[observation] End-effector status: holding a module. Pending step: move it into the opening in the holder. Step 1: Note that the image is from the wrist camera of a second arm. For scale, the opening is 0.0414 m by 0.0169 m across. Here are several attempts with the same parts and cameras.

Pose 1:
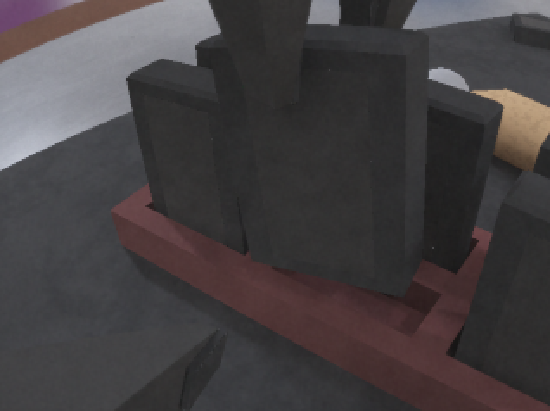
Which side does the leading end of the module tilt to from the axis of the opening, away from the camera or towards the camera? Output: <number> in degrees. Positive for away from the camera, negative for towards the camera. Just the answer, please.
-3
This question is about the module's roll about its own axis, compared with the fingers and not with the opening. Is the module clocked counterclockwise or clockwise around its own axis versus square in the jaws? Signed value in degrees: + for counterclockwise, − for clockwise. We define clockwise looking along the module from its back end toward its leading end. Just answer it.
19
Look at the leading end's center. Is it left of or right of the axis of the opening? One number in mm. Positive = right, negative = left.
-4.8
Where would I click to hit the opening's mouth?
[354, 280]

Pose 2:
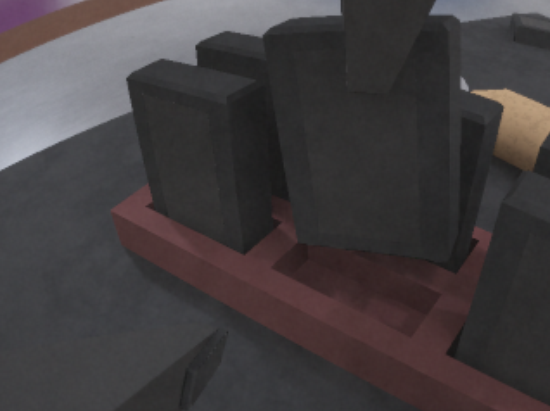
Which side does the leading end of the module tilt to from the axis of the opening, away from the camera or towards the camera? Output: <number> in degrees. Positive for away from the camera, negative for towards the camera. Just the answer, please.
-7
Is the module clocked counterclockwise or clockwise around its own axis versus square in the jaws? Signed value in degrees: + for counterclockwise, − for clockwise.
-22
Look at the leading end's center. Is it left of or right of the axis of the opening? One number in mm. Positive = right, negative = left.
5.0
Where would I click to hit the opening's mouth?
[354, 280]

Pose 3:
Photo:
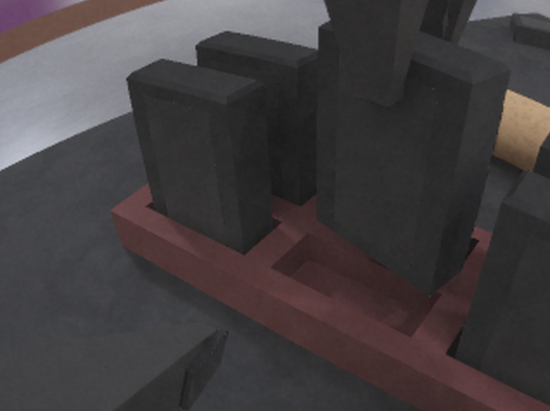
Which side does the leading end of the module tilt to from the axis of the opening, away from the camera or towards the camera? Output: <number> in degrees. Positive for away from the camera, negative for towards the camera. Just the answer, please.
0
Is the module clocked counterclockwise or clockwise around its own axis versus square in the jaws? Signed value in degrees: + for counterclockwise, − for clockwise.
-13
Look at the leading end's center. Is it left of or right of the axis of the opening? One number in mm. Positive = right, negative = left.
7.2
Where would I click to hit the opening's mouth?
[354, 280]

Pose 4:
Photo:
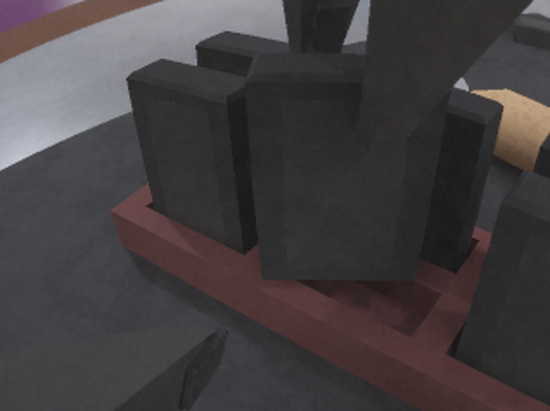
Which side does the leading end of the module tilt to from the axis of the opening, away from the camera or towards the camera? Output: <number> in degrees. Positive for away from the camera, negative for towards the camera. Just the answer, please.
1
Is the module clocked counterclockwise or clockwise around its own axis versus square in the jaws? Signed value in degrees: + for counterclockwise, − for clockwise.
-30
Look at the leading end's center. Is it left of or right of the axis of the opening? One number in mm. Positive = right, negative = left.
-4.3
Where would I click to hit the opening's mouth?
[354, 280]

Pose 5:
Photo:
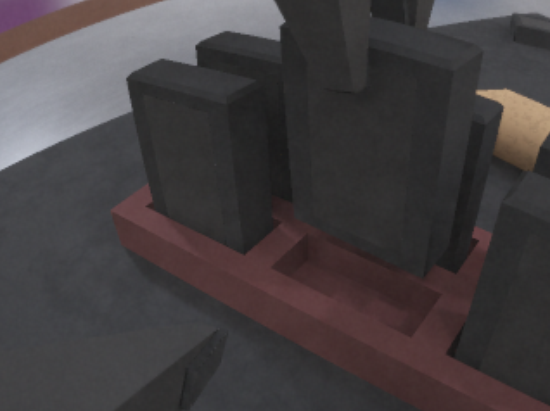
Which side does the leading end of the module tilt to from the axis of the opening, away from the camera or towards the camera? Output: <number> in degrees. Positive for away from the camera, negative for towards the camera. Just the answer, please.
3
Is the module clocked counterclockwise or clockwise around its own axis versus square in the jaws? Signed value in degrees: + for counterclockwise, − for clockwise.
0
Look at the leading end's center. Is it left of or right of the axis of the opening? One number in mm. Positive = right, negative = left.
2.8
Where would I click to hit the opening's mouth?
[354, 280]

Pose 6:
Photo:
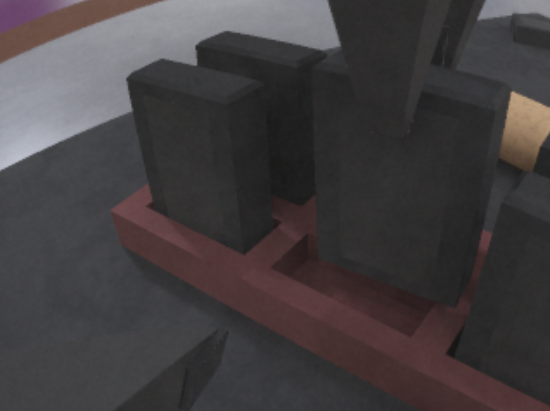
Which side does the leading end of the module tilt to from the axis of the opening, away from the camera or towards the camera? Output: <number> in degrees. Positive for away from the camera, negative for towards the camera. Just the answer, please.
-1
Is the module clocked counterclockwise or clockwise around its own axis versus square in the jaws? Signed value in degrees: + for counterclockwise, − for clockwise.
0
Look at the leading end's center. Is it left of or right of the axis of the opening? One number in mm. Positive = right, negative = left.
9.8
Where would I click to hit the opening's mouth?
[354, 280]
